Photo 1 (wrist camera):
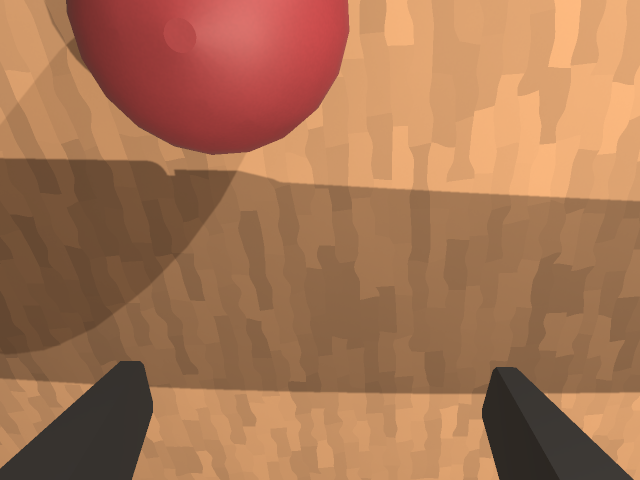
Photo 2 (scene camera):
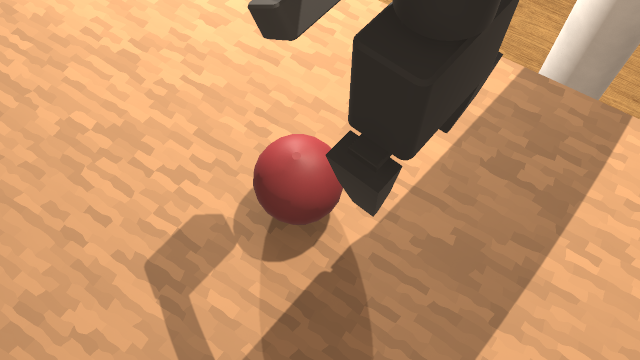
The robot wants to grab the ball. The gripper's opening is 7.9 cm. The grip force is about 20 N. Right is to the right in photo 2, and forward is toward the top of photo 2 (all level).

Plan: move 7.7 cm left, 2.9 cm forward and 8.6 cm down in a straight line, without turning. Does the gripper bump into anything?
Yes.
